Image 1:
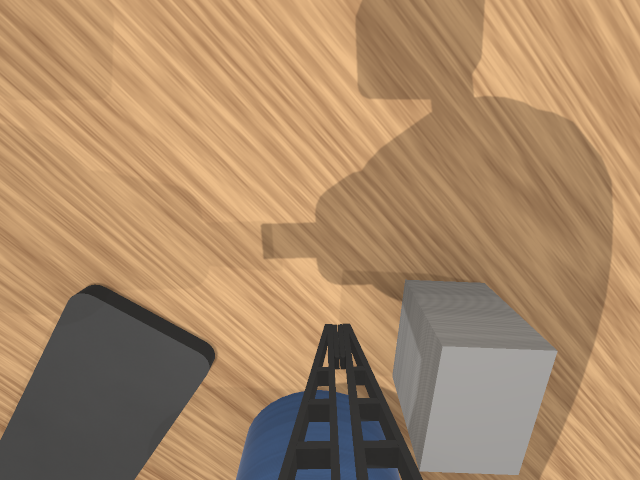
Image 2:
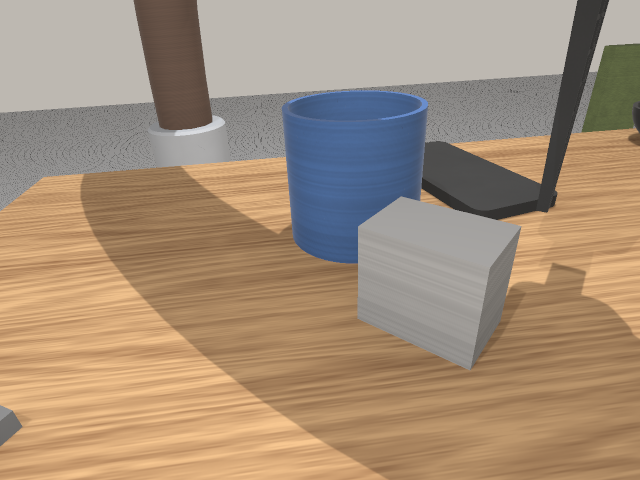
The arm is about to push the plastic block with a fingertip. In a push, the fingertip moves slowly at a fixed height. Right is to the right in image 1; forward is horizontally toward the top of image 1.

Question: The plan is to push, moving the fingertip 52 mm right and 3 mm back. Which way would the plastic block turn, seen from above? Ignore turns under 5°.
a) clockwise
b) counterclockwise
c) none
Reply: a
